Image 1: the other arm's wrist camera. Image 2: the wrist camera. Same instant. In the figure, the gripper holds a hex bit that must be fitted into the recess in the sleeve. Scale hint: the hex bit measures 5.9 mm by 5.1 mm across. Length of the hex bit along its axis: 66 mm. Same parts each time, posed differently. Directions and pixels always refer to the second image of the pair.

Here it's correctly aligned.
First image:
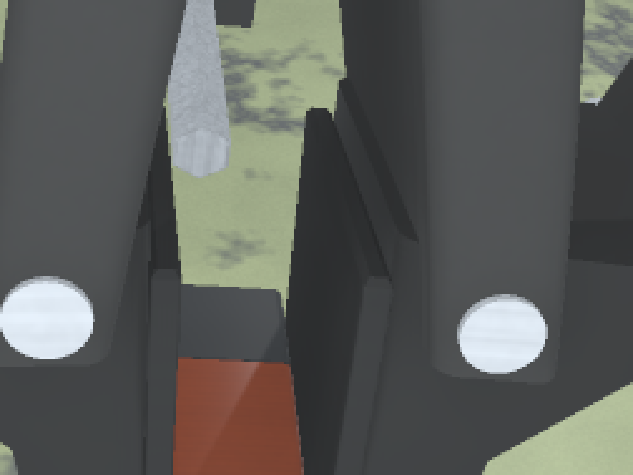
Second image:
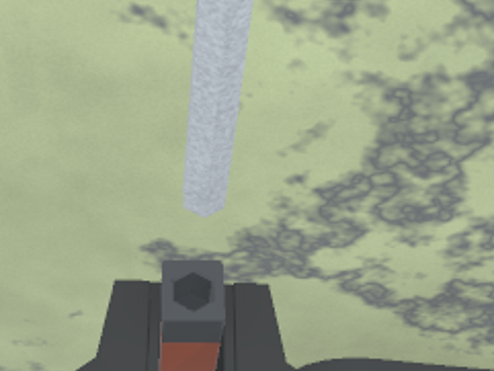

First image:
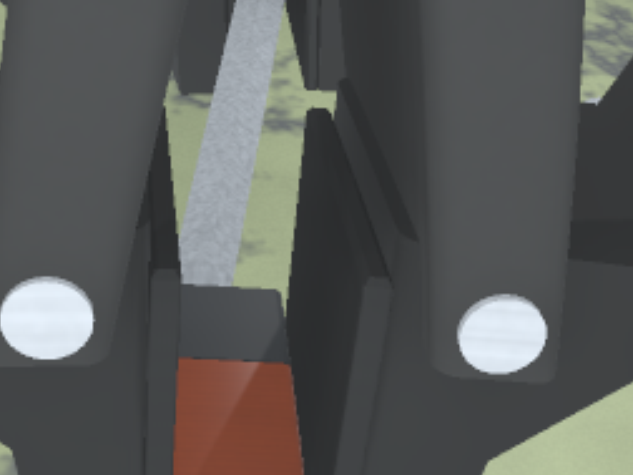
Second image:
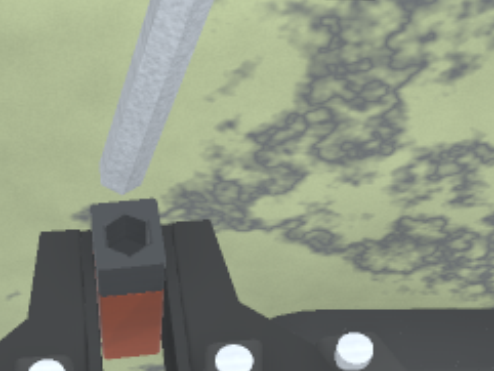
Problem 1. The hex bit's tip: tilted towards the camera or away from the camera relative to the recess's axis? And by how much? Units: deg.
away, 3 deg
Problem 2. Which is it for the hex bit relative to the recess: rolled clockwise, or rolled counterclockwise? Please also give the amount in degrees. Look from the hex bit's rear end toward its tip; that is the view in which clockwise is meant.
0 deg
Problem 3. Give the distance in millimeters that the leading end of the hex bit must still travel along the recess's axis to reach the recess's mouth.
9.2 mm

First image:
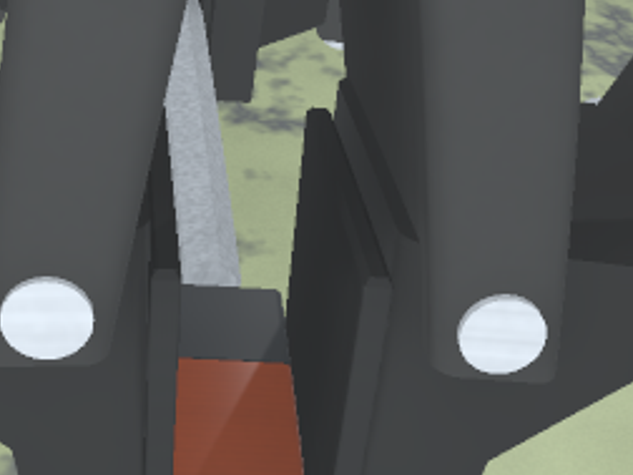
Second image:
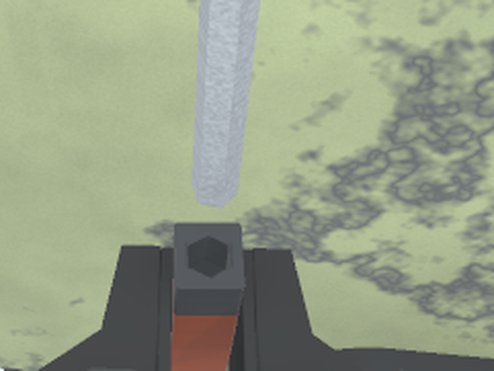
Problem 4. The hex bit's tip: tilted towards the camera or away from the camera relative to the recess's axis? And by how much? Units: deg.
away, 2 deg
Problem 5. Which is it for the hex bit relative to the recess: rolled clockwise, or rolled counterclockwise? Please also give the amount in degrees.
counterclockwise, 16 deg
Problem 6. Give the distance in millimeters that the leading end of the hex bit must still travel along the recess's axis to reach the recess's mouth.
9.8 mm
